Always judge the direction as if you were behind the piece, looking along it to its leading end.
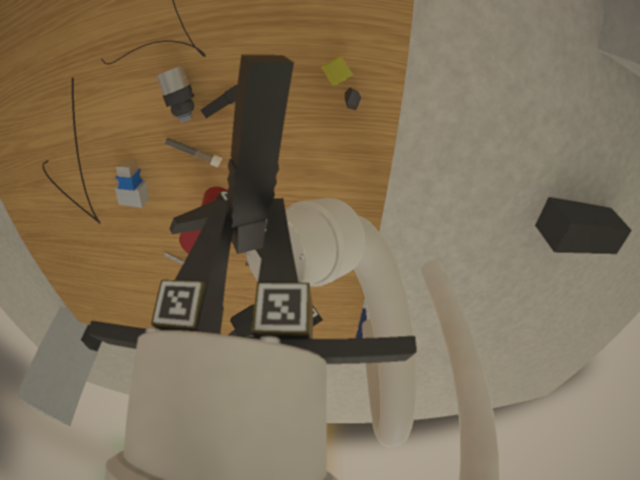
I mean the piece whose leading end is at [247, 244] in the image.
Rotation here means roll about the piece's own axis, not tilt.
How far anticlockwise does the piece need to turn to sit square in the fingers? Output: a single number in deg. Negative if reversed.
-30

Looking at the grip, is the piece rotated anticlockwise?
Yes
